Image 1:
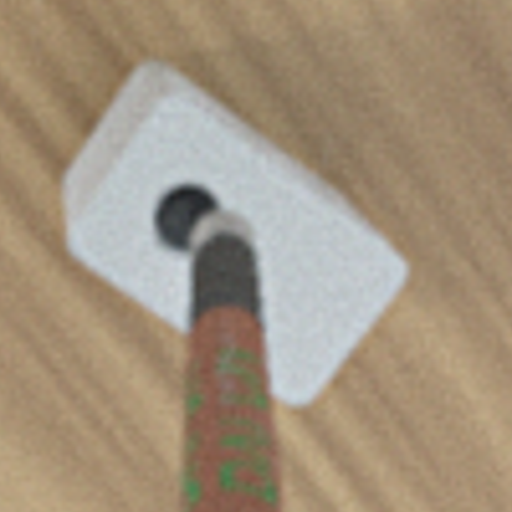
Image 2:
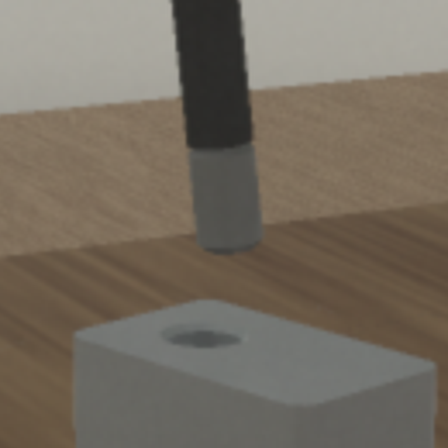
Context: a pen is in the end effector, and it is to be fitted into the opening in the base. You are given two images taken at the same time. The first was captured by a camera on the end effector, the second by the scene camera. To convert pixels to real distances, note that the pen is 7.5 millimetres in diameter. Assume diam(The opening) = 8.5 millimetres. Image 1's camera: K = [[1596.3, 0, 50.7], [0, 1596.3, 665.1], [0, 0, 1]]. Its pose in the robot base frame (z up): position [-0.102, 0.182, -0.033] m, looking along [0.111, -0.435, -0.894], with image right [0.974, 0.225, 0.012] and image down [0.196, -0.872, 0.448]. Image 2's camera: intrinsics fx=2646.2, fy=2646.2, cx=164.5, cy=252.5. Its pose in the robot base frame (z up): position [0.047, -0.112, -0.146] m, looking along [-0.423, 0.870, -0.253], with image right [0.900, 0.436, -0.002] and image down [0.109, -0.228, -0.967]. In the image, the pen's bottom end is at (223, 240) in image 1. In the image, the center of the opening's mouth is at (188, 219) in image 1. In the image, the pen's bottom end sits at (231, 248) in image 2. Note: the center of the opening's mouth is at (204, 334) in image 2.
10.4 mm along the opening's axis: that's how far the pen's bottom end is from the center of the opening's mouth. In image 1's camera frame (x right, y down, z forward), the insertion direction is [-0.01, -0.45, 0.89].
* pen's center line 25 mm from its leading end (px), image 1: (225, 298)
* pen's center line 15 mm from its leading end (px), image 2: (217, 117)
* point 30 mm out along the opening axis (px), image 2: (204, 73)
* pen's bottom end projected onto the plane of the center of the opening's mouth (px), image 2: (230, 337)
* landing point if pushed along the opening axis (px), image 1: (214, 222)

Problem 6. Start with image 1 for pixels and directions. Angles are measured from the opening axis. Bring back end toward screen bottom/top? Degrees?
Toward screen top, 2°

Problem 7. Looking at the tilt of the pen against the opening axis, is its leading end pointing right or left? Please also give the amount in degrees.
6° right

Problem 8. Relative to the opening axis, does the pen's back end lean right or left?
left

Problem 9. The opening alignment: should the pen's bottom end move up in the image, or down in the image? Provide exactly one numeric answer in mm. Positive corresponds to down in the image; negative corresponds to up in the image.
-0.4

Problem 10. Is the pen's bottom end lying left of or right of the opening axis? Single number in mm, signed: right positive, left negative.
3.1

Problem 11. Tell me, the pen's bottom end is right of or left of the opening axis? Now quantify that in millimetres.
3.1 mm right

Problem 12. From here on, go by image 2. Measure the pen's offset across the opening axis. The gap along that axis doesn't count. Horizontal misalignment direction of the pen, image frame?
right

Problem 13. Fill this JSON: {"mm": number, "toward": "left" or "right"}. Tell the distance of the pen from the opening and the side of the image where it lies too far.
{"mm": 3.0, "toward": "right"}
